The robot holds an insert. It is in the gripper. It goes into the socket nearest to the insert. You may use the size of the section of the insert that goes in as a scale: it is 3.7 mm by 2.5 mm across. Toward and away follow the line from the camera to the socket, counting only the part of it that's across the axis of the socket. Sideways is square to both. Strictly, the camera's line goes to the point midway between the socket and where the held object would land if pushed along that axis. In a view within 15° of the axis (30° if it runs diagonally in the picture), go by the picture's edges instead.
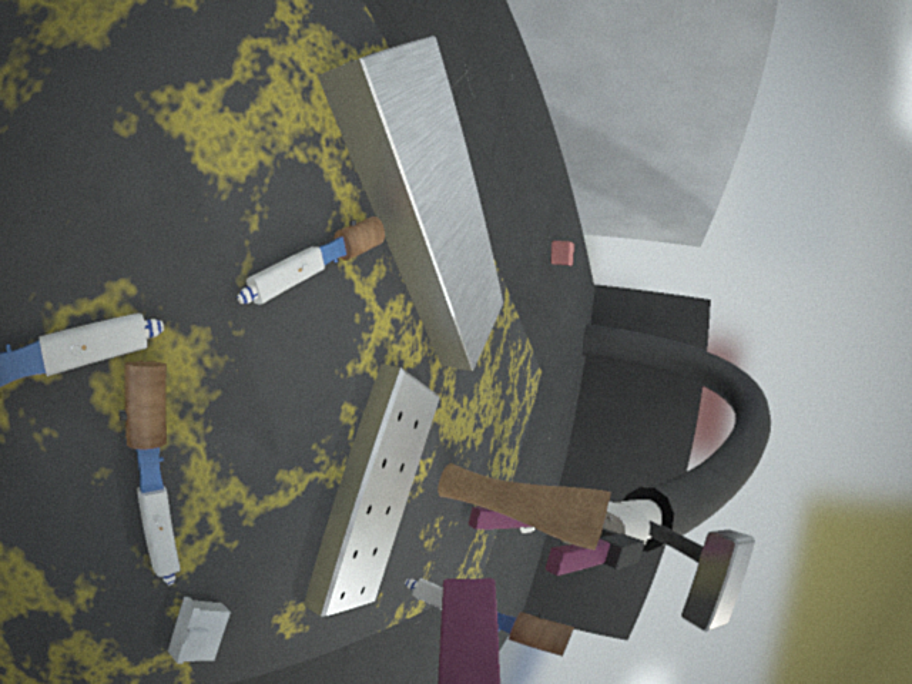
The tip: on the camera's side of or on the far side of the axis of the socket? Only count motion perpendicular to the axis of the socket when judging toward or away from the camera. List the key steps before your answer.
Tip at (406, 582), socket at (355, 554)
Gap along the axis ≈ 25.4 mm
Pushed straight in, it lands at (348, 553)
Its miss has a component of 6.1 px towards the camera
Scale that way ≈ 1.35 px/mm
Offset = 6.1 / 1.35 = 4.5 mm
So: camera's side
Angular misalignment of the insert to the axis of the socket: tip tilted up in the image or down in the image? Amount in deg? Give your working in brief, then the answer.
Tip at (406, 582)
50 mm back along its center line: (546, 635)
If it were straight, that would be at (547, 633)
The difference has a component of 2.4 px down in the image
At about 3.09 px/mm, that's 2.4 / 3.09 = 0.8 mm
Its back end leans asin(0.8 / 50) = 1° that way, so its tip points up in the image
So: up, 1°
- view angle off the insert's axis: 66°
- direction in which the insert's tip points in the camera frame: [-0.88, -0.12, 0.46]
